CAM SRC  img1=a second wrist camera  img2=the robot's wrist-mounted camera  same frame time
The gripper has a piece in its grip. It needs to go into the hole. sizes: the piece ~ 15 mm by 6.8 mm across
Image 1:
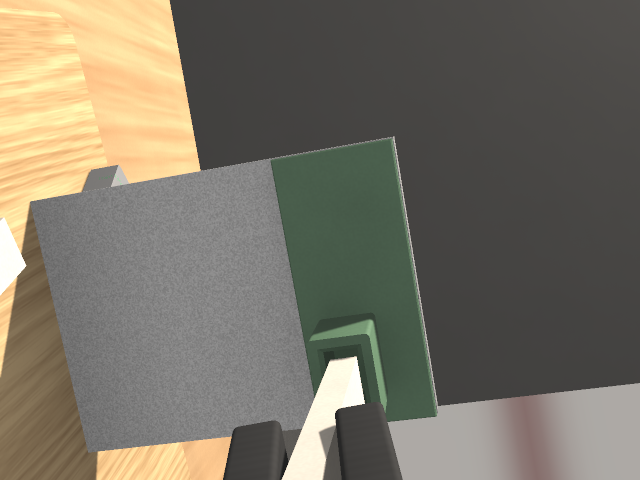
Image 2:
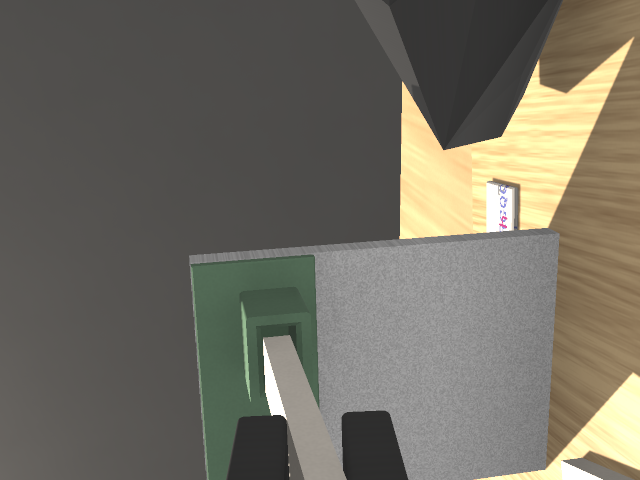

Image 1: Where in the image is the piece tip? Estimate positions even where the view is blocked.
(348, 384)
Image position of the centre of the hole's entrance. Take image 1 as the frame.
(345, 383)
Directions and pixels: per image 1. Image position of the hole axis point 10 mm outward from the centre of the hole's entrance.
(340, 397)
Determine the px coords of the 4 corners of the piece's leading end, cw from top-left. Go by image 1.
(335, 361), (353, 359), (362, 408), (343, 410)
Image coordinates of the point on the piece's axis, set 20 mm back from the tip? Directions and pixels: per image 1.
(339, 416)
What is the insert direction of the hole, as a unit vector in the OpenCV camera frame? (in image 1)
[0.14, -0.16, 0.98]
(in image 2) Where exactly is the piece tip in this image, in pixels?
(277, 362)
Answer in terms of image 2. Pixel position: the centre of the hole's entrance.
(280, 360)
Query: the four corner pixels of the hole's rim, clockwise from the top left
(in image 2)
(261, 330), (296, 327), (299, 389), (264, 392)
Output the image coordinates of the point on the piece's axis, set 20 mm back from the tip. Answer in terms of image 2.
(288, 398)
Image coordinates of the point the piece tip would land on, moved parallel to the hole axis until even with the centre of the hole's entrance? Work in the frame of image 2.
(276, 360)
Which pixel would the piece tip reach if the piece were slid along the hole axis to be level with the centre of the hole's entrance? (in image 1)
(349, 383)
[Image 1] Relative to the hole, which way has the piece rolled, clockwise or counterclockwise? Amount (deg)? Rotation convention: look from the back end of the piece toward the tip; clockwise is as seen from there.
0°
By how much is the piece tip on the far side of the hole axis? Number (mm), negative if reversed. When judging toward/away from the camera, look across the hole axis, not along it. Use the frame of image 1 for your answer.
0
